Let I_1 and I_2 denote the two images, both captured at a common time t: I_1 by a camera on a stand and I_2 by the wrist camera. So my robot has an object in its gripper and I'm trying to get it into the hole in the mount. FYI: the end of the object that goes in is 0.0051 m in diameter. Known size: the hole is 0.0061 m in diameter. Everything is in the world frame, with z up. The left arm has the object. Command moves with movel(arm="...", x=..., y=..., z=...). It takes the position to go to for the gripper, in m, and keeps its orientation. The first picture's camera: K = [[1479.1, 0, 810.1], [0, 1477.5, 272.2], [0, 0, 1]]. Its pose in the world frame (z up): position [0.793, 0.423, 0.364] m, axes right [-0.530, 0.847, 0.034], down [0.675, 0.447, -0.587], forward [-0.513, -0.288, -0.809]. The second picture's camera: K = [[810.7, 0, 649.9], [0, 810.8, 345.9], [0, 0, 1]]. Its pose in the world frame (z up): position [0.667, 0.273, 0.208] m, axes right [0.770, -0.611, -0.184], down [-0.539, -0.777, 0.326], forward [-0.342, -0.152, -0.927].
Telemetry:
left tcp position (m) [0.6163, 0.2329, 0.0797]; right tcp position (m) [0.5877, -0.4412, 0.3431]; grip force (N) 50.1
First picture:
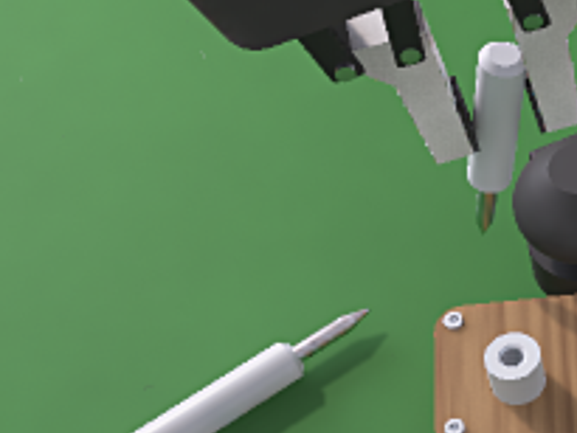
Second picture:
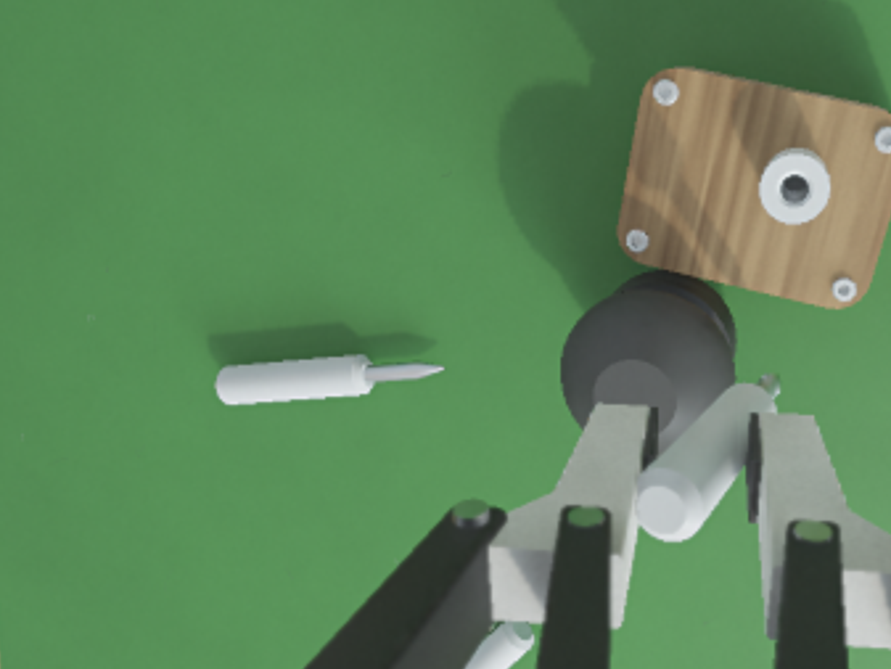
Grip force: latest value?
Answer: 50.1 N
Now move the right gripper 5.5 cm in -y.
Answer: movel(arm="right", x=0.5877, y=-0.4962, z=0.3431)
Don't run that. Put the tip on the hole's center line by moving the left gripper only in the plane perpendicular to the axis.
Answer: movel(arm="left", x=0.6433, y=0.2650, z=0.0797)
